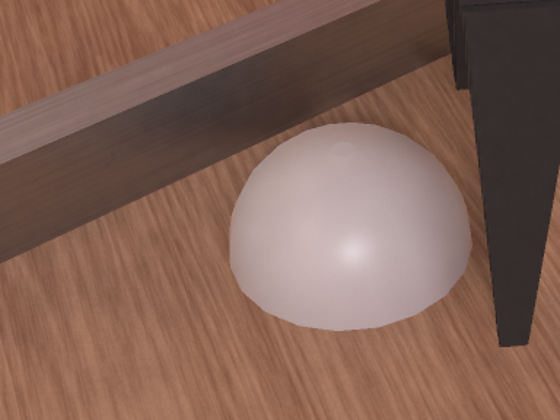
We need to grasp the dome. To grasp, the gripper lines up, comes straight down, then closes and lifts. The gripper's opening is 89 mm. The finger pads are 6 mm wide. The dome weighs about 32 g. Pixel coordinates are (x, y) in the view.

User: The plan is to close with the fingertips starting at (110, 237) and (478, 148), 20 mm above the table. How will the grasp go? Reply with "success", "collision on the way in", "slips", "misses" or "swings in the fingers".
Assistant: slips
